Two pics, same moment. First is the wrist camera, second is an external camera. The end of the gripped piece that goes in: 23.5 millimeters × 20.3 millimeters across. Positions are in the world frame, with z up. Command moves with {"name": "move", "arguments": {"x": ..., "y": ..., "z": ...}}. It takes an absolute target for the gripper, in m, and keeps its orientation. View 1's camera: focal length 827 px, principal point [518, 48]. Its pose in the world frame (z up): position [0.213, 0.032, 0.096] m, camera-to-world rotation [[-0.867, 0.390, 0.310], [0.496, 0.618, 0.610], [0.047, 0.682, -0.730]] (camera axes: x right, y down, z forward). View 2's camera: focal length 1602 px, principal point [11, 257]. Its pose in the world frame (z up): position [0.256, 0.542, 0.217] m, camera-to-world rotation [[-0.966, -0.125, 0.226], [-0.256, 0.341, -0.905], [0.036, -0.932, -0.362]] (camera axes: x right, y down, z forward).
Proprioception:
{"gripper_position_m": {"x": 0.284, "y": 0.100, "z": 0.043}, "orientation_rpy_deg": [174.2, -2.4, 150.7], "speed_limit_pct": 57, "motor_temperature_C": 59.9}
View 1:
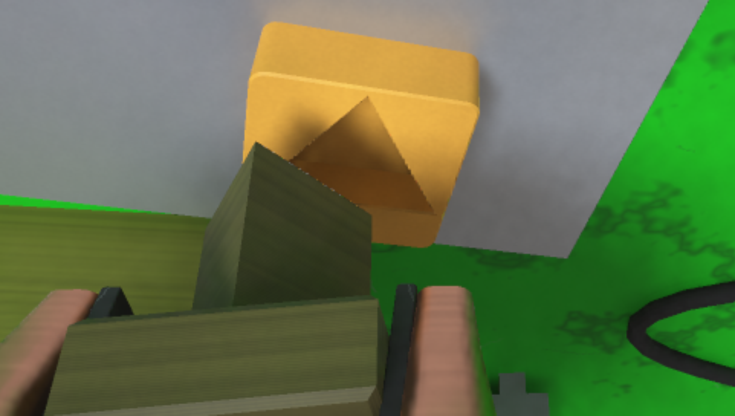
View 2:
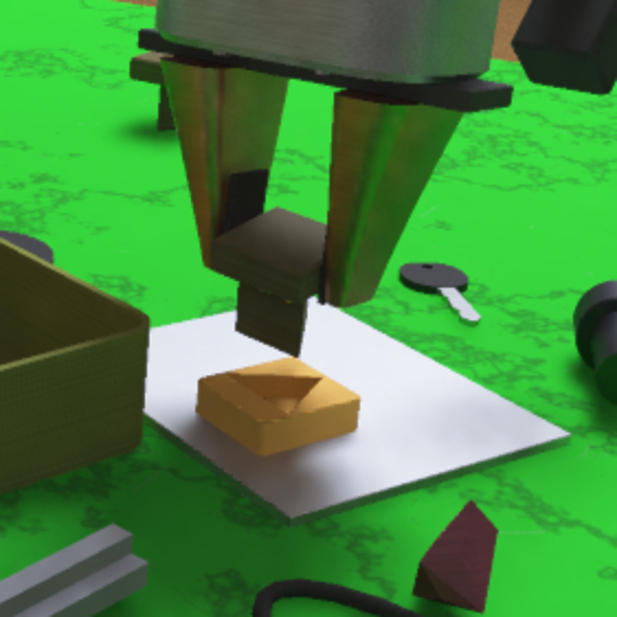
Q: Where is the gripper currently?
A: {"x": 0.284, "y": 0.100, "z": 0.043}
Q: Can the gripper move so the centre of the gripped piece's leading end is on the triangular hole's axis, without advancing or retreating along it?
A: {"name": "move", "arguments": {"x": 0.282, "y": 0.112, "z": 0.043}}
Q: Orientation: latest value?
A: [174.2, -2.4, 150.7]
